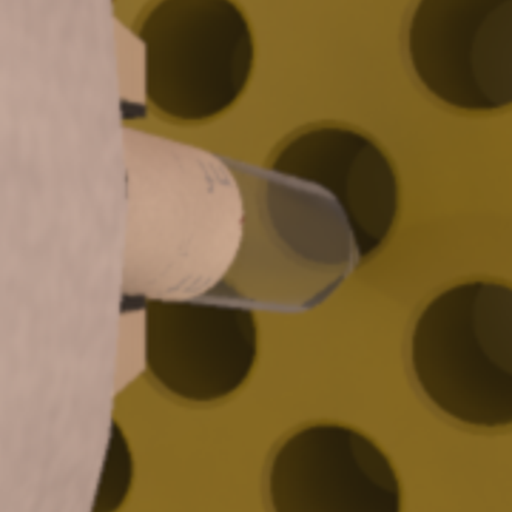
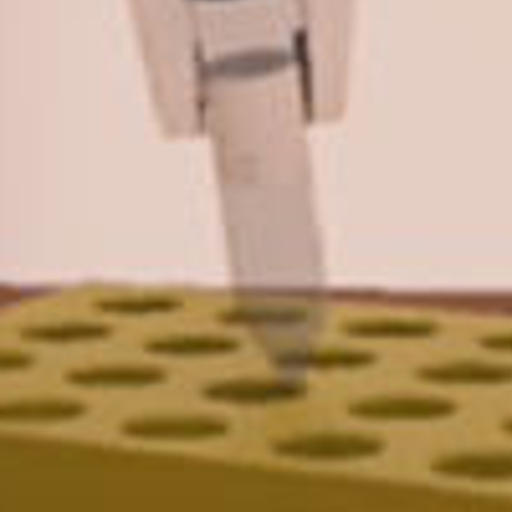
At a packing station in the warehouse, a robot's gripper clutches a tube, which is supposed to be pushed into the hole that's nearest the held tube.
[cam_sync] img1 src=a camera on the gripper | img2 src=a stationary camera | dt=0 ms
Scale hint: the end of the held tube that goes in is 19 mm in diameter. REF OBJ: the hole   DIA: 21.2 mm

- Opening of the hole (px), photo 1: (327, 196)
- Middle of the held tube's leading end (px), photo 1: (345, 257)
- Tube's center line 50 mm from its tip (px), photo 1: (156, 219)
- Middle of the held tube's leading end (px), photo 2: (292, 380)
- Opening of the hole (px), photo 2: (254, 389)
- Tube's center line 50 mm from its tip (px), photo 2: (261, 152)
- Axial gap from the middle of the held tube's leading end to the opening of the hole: 1 mm
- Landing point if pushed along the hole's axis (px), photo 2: (292, 383)
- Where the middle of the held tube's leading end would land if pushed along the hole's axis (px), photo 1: (346, 256)

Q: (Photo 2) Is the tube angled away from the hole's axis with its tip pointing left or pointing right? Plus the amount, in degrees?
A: Right, 7°

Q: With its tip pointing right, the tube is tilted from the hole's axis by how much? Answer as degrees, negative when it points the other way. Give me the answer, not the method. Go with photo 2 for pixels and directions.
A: 7

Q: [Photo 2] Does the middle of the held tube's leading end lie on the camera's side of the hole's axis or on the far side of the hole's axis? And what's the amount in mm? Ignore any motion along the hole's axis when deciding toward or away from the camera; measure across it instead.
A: Far side, 6 mm

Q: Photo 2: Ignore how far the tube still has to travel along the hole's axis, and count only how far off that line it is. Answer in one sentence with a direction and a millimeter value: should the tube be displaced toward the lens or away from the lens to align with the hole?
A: It should be displaced 6 mm toward the lens.

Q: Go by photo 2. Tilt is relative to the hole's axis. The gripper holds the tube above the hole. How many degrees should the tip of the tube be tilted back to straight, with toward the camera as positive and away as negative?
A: +11°

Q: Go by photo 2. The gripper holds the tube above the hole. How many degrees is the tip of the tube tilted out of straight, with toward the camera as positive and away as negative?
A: -11°

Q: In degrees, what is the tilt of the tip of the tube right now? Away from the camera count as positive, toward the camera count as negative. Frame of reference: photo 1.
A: -7°

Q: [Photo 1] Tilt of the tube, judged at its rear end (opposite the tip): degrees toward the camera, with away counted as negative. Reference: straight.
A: -7°
